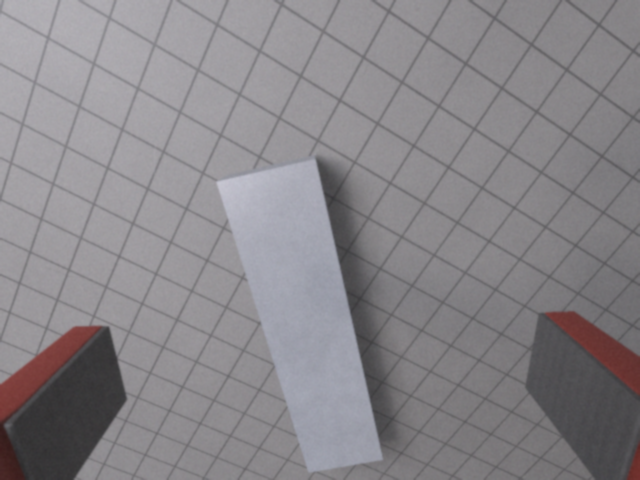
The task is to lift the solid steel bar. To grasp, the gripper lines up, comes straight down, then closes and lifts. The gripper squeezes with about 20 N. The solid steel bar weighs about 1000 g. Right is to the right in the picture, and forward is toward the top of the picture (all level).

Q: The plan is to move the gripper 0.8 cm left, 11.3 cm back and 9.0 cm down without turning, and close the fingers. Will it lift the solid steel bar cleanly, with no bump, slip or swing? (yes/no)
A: no

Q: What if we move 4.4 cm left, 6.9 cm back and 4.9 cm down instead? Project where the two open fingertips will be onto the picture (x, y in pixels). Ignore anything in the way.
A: (104, 424) and (344, 417)

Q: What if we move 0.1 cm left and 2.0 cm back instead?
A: (127, 422) and (513, 411)

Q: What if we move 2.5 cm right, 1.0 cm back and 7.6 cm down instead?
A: (260, 276) and (490, 269)

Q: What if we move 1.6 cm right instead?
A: (180, 363) and (591, 350)

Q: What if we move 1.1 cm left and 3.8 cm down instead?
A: (144, 295) and (442, 286)

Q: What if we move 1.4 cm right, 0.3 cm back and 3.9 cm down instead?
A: (214, 301) and (508, 292)
